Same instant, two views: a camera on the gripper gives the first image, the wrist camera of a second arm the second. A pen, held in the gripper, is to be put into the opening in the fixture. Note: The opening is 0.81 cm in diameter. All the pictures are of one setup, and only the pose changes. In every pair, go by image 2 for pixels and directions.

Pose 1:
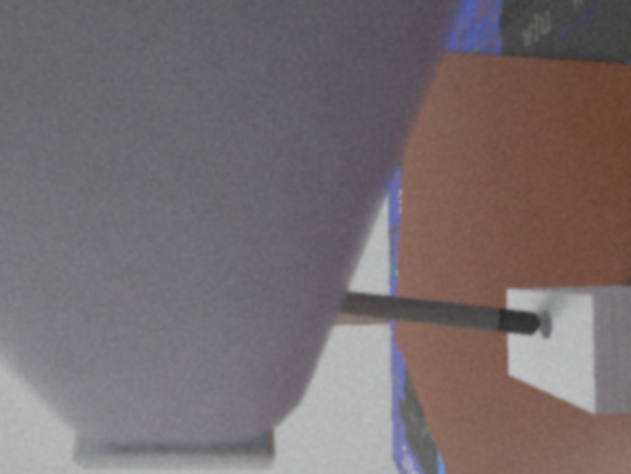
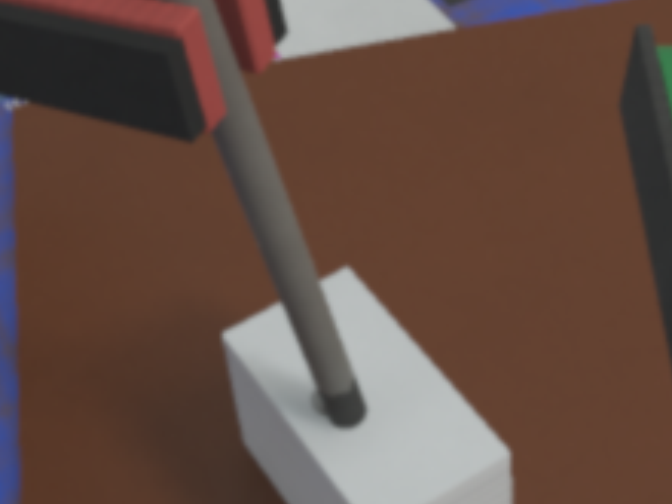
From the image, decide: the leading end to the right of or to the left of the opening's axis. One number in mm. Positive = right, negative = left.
2.4
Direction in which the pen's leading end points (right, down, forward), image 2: [0.23, 0.70, 0.67]

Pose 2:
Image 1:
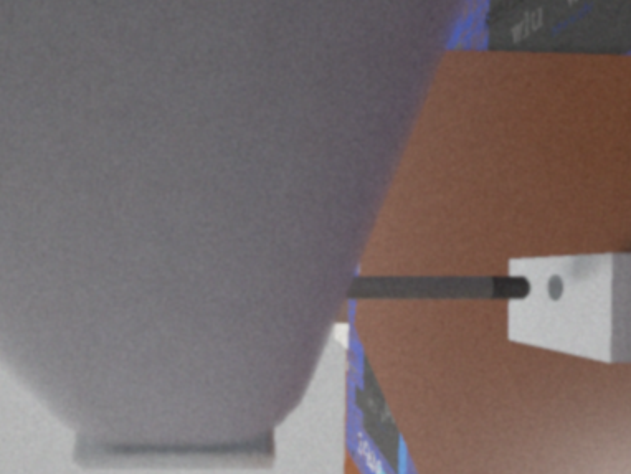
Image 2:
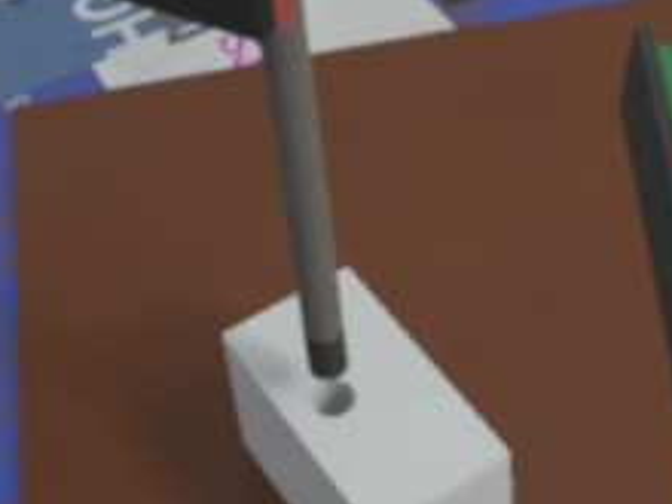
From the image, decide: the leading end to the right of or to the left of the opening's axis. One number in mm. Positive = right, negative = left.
0.0
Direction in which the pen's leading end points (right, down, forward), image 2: [0.09, 0.75, 0.65]

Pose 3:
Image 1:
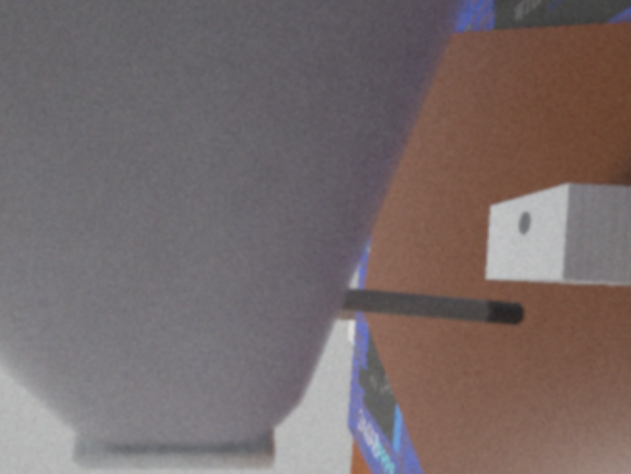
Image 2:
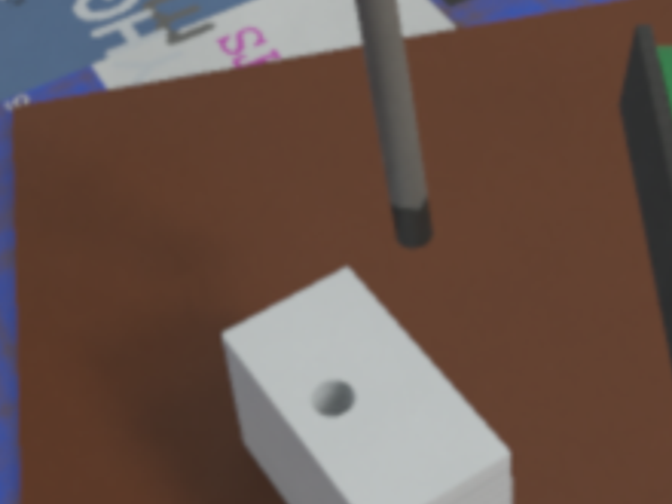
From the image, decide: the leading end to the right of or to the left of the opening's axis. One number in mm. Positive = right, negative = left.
17.9
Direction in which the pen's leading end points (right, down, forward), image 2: [0.16, 0.77, 0.62]

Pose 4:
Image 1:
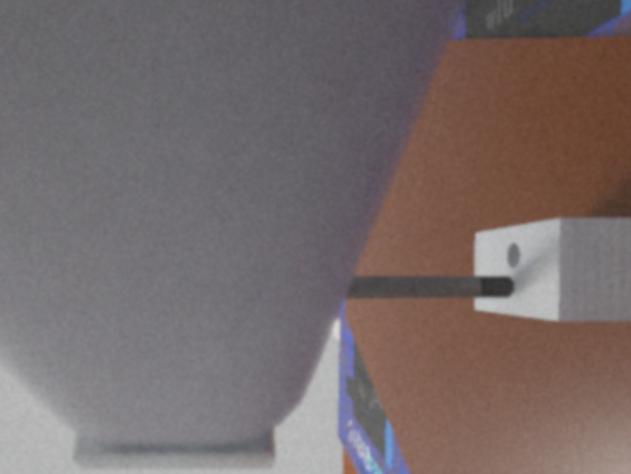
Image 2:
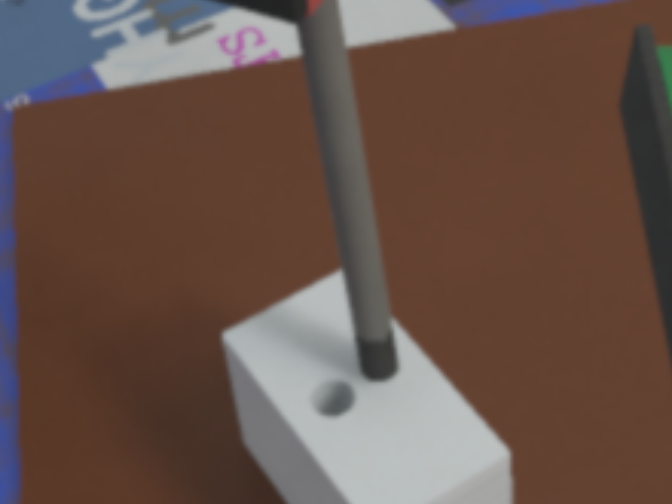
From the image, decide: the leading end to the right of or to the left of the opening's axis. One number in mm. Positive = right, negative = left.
9.0
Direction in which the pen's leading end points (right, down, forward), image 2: [0.15, 0.80, 0.58]
